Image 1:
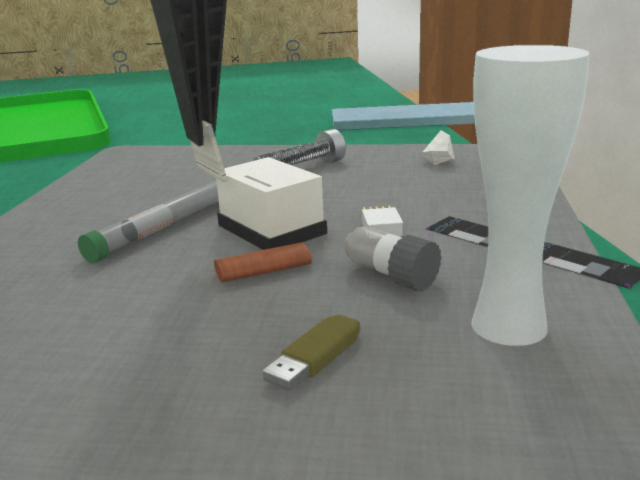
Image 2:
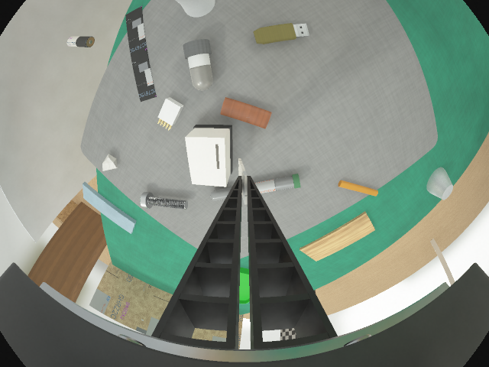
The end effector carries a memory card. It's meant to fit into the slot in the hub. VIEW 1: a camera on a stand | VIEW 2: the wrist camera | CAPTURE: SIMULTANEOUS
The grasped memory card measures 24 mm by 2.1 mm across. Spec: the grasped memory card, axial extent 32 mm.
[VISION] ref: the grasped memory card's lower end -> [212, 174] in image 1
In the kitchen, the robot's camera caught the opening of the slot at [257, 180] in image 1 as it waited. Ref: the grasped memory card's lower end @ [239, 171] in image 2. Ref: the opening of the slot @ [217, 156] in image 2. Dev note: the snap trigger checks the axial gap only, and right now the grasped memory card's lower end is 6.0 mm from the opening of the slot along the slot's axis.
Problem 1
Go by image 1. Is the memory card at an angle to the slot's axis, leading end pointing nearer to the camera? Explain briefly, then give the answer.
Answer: If it were straight, the memory card would be seen about 73° from end-on
It's seen about 60° from end-on
Its tail end leans 73 - 60 = 13° nearer to the camera, so its leading end points further from the camera
Answer: no
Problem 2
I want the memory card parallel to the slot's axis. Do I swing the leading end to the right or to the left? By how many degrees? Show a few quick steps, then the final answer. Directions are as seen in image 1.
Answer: Leading end at [212, 174]
10 mm back along its center line: [207, 157]
If it were straight, that would be at [210, 155]
The difference has a component of 3.1 px to the left
At about 2.02 px/mm, that's 3.1 / 2.02 = 1.5 mm
Its tail end leans asin(1.5 / 10) = 9° that way, so its leading end points to the right
Answer: 9° left
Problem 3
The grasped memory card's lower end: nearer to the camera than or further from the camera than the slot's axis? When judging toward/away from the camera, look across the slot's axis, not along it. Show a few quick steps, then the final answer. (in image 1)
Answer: Image 1: leading end at [212, 174], slot at [257, 180]
Image 2: leading end at [239, 171], slot at [217, 156]
Let g be the gap along the axis, d the offset away from image 1's camera, and s the offset to the right in image 1
s ≈ -22.3 mm
In image 1 it looks 4.9 mm out along the axis: 0.95 g + 0.31 d + 0.01 s = 4.9
In image 2 it looks 2.6 mm out along the axis: 0.51 g + 0.86 d - 0.05 s = 2.6
Solving: g = 6.0 mm, d = -1.8 mm
Answer: nearer
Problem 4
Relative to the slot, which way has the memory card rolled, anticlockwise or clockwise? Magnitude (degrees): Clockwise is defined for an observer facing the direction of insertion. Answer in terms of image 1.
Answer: 2° anticlockwise
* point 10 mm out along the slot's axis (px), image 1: [256, 162]
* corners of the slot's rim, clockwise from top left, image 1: [243, 176], [247, 175], [272, 185], [268, 187]
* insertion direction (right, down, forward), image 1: [0.04, 0.92, 0.40]
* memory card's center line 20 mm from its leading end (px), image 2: [243, 182]
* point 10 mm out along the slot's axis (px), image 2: [214, 162]
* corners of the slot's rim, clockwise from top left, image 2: [215, 143], [218, 144], [219, 168], [216, 168]
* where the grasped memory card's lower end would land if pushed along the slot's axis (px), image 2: [240, 167]
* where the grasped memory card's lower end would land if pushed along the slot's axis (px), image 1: [214, 185]
